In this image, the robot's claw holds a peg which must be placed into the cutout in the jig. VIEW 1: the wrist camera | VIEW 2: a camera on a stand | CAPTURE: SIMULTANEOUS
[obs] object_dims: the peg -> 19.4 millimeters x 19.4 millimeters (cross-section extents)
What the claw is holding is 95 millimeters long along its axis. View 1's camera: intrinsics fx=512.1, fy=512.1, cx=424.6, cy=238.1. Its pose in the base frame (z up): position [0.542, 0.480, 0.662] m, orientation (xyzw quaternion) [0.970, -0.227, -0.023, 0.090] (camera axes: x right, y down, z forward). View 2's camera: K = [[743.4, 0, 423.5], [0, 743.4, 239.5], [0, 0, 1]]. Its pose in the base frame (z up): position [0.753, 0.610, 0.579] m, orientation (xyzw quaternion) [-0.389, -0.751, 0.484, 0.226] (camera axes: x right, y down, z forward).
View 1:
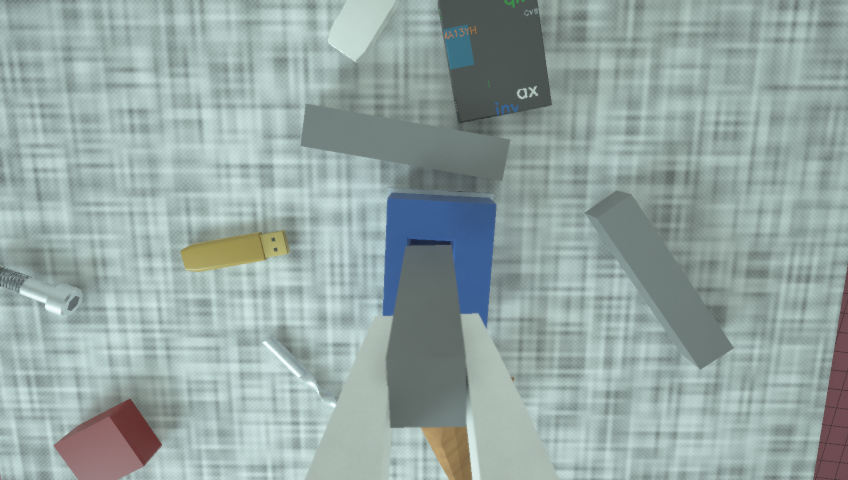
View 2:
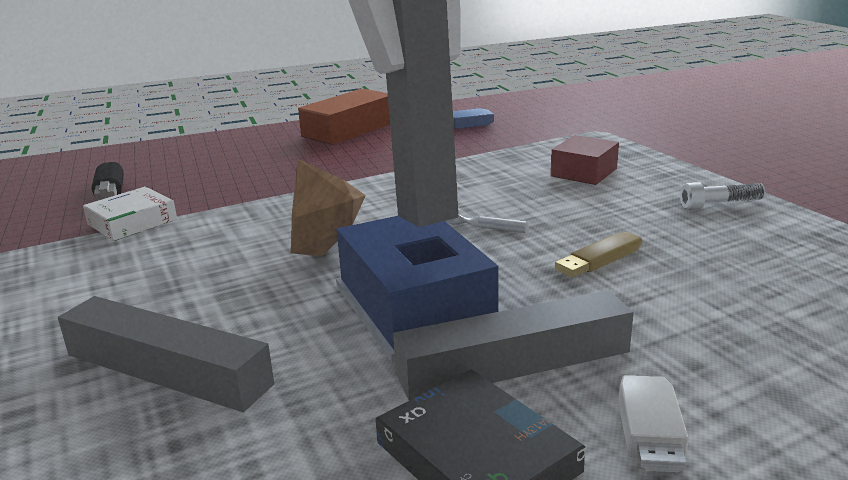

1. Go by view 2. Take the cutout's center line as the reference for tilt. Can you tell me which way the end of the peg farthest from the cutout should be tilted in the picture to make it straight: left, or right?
Right

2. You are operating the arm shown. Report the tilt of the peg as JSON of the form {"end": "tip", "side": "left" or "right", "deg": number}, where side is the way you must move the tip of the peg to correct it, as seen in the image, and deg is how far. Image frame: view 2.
{"end": "tip", "side": "left", "deg": 2}

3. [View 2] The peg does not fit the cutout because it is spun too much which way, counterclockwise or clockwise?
counterclockwise

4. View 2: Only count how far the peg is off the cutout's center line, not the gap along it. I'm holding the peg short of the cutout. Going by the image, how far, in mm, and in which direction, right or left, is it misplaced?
1.3 mm, right

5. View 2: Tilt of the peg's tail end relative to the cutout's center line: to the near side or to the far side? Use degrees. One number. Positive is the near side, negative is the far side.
-5

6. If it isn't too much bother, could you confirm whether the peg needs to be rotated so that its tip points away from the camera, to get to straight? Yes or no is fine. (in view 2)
Yes
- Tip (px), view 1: (429, 267)
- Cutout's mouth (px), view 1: (430, 262)
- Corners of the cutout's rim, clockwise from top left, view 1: (409, 239), (453, 241), (451, 284), (407, 282)
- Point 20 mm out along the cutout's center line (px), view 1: (430, 273)
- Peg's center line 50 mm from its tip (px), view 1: (428, 316)
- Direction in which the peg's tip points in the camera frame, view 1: [0.01, -0.27, 0.96]
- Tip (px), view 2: (427, 216)
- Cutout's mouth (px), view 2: (426, 250)
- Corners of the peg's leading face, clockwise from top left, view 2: (397, 215), (436, 206), (458, 217), (418, 227)
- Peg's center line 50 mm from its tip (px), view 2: (419, 100)
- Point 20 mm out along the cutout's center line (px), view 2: (424, 208)
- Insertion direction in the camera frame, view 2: [0.04, 0.90, 0.43]
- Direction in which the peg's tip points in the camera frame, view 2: [0.07, 0.93, 0.35]
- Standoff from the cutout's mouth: 16.8 mm
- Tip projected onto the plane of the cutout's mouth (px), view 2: (429, 251)
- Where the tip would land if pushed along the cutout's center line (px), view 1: (429, 258)

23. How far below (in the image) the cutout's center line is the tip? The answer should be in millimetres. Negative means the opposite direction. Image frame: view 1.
-1.8
